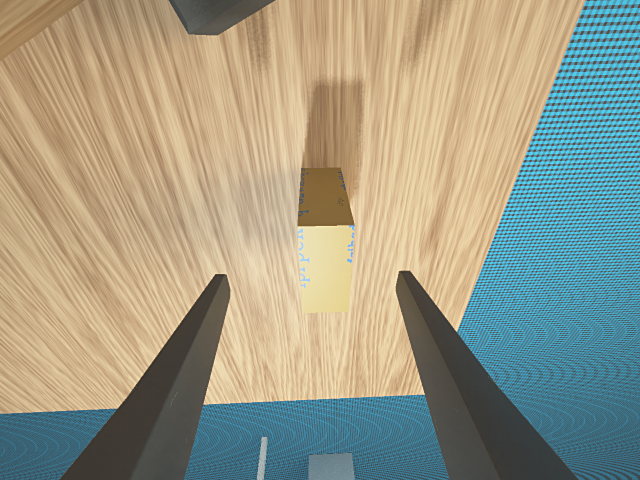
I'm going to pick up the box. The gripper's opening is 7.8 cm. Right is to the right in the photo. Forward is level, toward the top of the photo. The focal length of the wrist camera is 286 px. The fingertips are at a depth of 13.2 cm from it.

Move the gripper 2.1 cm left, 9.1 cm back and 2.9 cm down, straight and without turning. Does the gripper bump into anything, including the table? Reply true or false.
false

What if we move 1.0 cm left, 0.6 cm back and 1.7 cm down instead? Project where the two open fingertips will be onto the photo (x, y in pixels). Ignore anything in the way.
(218, 268) and (368, 265)

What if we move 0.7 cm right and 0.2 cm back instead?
(244, 285) and (411, 281)

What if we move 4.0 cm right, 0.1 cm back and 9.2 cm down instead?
(313, 194) and (419, 193)

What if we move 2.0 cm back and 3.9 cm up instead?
(215, 389) and (413, 383)
